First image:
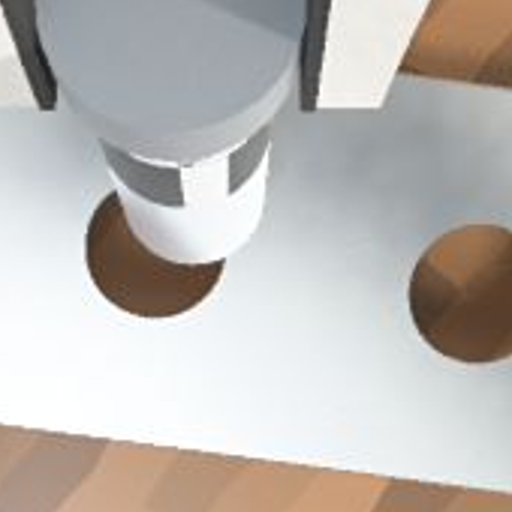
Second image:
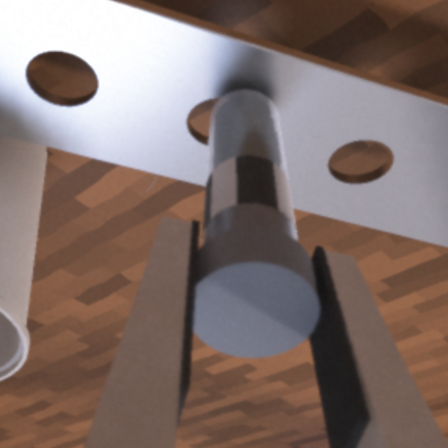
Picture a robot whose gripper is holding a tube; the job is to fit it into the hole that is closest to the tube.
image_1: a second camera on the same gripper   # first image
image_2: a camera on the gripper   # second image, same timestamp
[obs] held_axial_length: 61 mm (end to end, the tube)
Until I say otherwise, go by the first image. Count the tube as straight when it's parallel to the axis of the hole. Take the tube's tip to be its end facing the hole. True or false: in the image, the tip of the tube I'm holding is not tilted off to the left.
True
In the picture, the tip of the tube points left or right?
right
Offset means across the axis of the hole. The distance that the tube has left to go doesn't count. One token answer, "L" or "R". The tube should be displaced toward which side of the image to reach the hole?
L
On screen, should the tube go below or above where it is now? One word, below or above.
below
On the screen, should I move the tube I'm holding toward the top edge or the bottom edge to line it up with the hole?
bottom
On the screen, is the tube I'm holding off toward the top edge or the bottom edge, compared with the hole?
top
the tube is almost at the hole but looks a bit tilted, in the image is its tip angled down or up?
its tip is angled down.
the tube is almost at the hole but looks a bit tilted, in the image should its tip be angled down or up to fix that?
its tip should be angled up.
